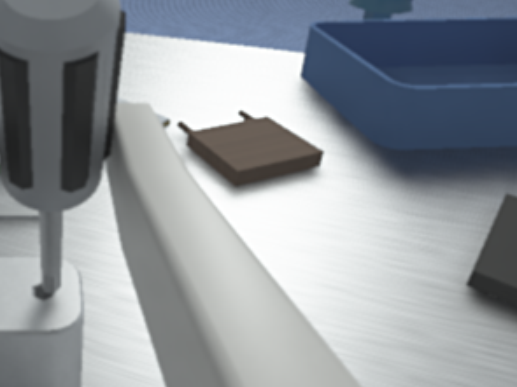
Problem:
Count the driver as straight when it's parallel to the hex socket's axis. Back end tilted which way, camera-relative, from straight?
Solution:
Toward the camera.
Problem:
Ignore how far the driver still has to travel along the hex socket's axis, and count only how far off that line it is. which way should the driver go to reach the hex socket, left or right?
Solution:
left
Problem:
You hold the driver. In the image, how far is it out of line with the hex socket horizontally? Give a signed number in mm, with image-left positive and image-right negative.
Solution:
-2.0 mm
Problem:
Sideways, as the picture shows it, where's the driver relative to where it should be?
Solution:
Too far right
